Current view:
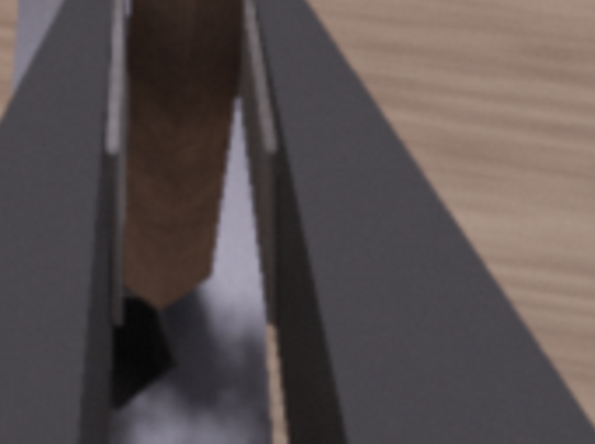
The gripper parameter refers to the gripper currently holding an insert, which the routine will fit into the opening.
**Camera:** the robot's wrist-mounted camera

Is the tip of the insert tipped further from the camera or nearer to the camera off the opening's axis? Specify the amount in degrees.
Nearer, 11°
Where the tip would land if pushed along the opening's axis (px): (158, 282)
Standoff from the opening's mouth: 4 mm
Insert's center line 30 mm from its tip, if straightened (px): (154, 97)

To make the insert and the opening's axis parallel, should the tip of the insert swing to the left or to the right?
Right

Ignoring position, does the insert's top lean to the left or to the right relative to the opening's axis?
Right

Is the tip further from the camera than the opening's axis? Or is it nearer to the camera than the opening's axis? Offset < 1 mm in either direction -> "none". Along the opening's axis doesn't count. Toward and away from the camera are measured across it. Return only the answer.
Further

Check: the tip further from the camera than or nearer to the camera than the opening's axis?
Further
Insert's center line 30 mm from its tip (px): (183, 41)
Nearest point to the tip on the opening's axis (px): (116, 324)
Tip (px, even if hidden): (158, 264)
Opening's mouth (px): (117, 342)
